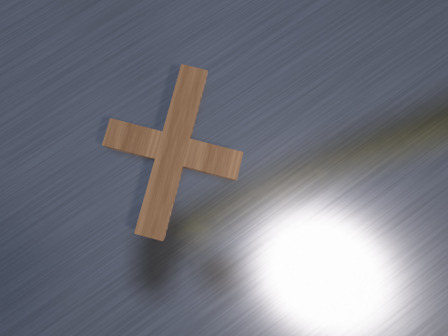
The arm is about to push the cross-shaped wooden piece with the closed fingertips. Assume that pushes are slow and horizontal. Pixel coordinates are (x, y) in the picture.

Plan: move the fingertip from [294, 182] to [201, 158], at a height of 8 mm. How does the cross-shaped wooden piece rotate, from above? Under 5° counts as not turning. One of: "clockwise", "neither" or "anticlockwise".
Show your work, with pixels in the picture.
In the picture, it goes mostly left.
The center of mass is at [173, 150].
The push's line passes through the center of mass.
Pushing left, through the center of mass, slides it with almost no turn.
Answer: neither
